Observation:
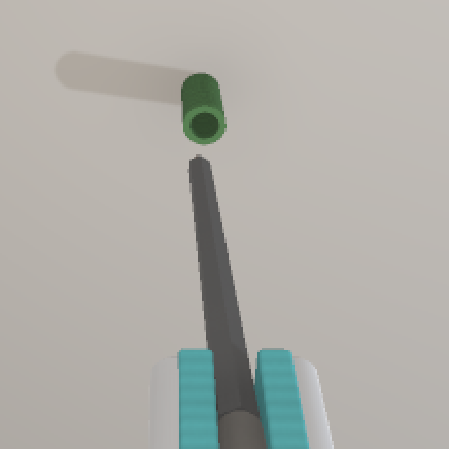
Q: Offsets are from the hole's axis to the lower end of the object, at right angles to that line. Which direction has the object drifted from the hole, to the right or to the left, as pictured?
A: It has drifted to the left.

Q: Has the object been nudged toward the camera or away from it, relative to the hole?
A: Away from it

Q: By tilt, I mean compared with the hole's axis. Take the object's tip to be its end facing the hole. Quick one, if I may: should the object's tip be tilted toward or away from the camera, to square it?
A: Toward

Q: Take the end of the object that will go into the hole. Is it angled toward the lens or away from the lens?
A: Away from the lens
